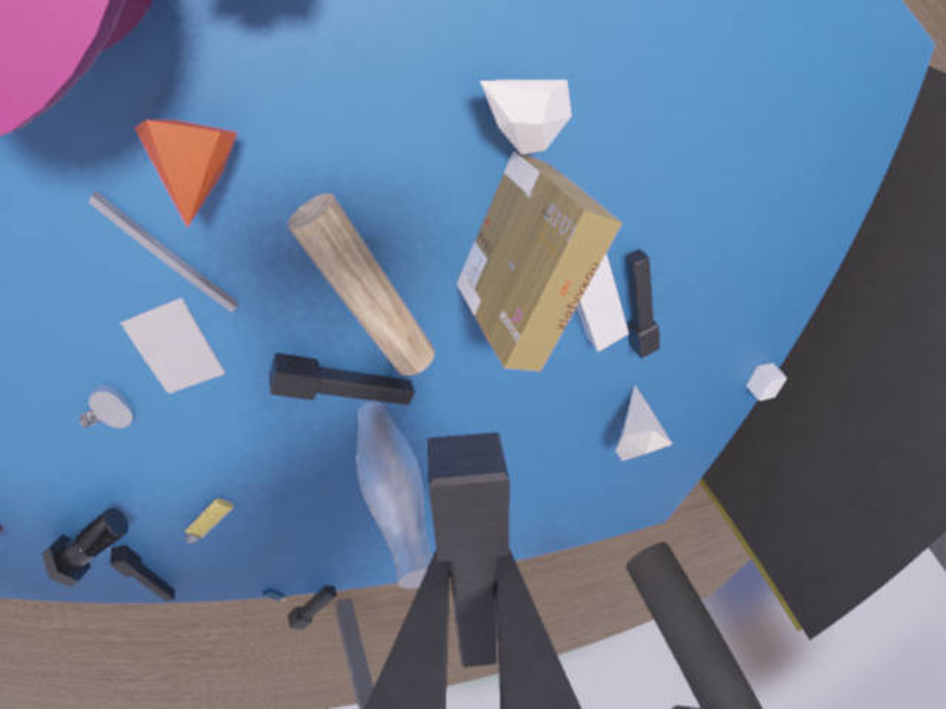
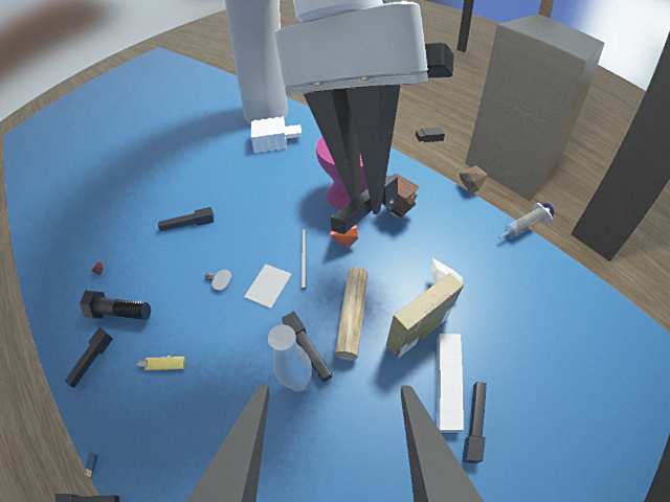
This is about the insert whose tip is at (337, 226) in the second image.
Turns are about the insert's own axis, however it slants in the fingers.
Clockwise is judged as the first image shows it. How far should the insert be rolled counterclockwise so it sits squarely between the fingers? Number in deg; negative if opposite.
-5
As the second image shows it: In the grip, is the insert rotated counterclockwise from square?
no
